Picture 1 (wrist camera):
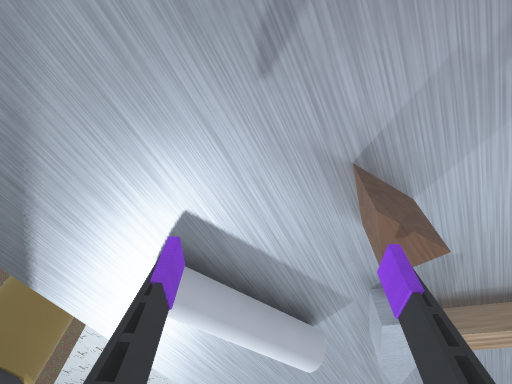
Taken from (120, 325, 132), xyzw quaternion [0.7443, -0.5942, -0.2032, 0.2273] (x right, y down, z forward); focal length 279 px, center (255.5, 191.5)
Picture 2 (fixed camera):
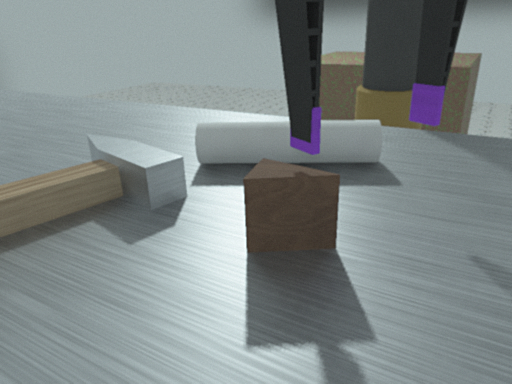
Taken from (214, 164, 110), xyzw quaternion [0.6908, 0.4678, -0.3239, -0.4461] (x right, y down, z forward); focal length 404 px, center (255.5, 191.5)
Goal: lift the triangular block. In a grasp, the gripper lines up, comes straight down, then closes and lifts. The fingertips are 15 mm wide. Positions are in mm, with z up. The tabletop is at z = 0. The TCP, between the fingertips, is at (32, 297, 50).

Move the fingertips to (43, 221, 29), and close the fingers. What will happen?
It's held firmly, and lifts cleanly.
